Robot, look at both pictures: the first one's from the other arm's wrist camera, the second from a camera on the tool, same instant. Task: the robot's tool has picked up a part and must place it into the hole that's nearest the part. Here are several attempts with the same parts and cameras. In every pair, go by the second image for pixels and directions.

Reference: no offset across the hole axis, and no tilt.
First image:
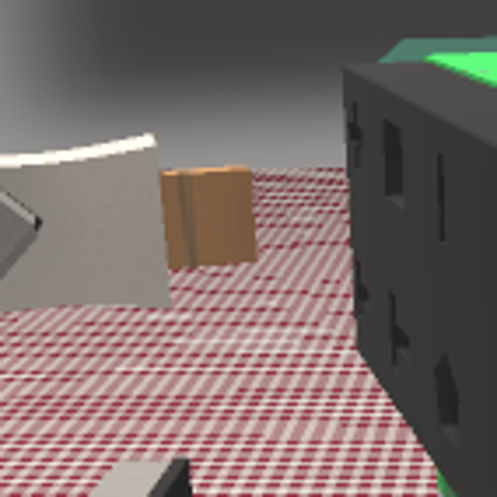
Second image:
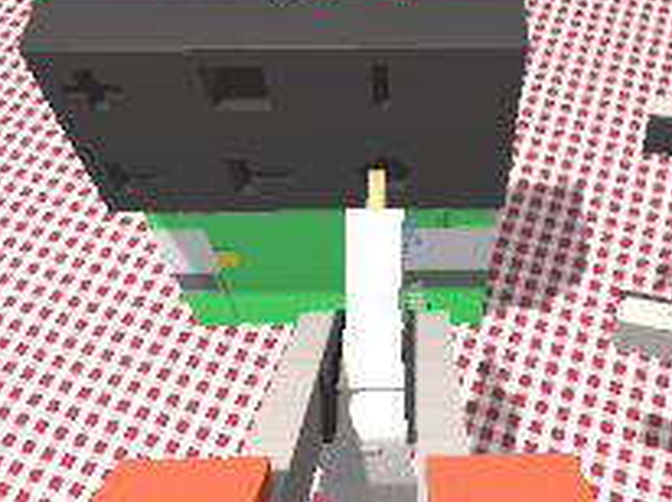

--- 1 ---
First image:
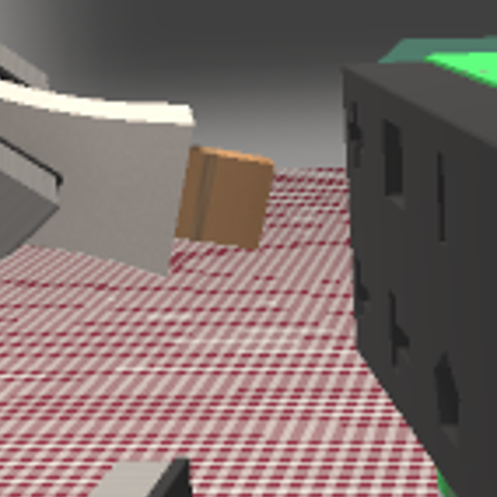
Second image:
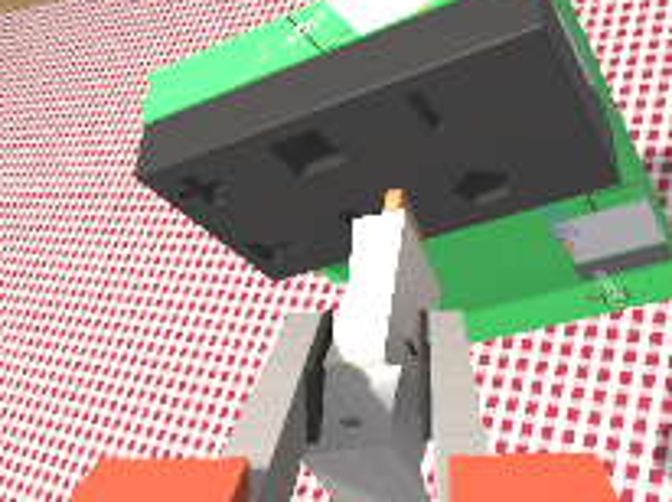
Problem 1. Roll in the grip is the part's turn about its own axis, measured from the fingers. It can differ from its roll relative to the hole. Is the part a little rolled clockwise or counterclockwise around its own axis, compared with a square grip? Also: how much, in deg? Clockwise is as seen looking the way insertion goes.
18° counterclockwise
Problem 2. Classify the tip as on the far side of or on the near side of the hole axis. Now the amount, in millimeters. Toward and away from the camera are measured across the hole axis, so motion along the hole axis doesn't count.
3 mm to the far side
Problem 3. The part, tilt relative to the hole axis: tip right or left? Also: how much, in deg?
6° right
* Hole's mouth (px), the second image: x=426, y=112
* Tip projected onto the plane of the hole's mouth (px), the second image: x=404, y=120

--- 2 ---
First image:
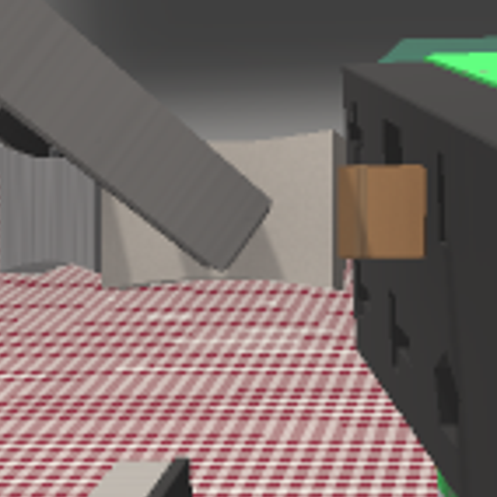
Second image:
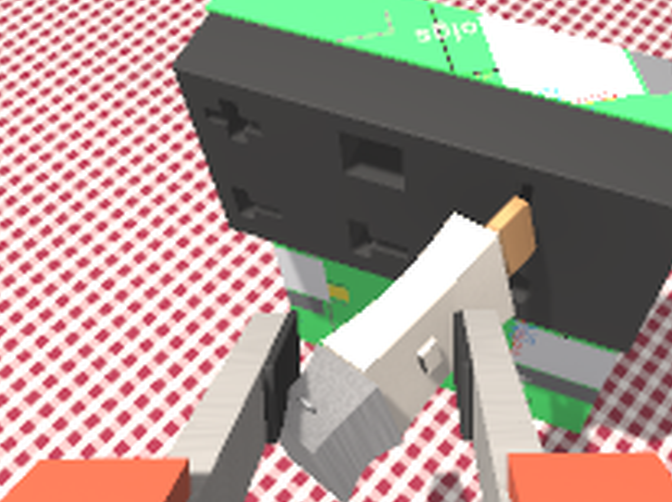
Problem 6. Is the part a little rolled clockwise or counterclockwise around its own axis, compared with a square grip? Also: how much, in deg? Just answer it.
17° counterclockwise
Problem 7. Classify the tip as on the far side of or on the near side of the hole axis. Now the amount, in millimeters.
1 mm to the far side
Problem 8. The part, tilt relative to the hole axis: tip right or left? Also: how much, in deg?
21° right
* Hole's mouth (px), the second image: x=521, y=204
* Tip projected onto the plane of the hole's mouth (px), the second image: x=530, y=211

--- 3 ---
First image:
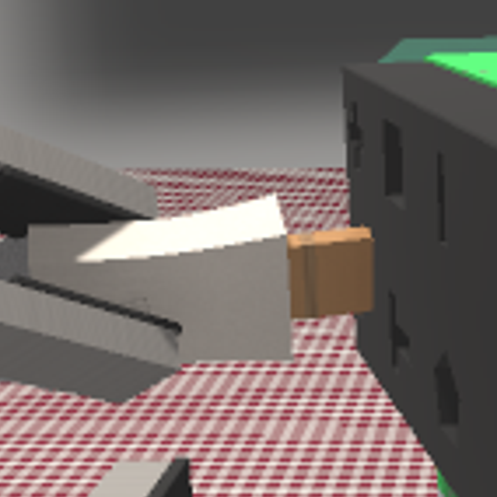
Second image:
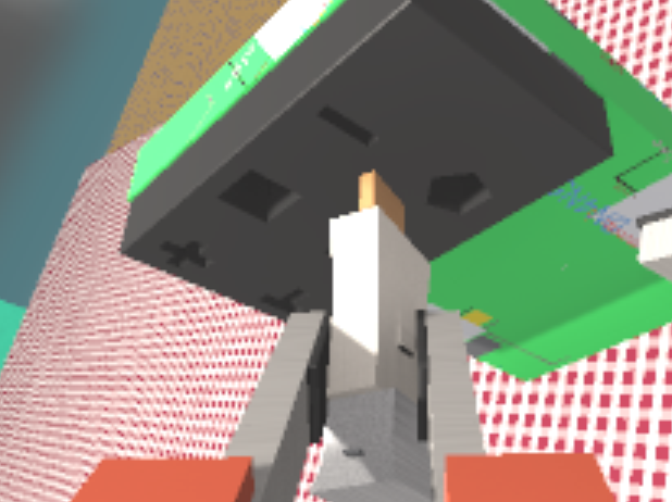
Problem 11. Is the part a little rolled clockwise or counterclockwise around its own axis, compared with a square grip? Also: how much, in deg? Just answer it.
25° counterclockwise
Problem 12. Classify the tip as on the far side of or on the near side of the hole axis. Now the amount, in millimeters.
7 mm to the far side
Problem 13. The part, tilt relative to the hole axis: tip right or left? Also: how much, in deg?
1° left
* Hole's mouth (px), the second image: x=348, y=126
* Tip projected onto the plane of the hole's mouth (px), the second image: x=384, y=148

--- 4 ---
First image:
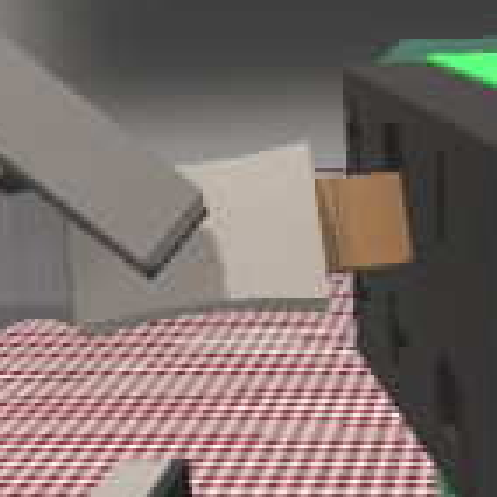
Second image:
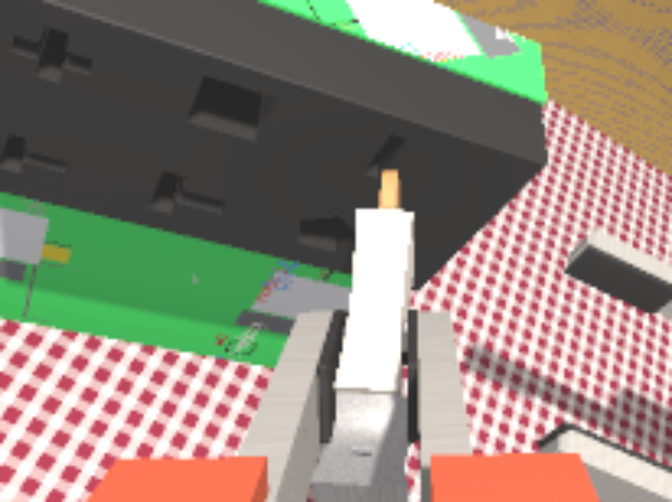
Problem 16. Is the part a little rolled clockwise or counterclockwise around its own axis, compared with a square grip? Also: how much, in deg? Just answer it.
0°
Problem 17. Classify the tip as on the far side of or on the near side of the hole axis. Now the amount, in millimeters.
3 mm to the far side
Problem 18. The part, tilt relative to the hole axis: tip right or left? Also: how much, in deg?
4° right
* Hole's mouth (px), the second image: x=384, y=156
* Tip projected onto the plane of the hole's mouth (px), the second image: x=392, y=165
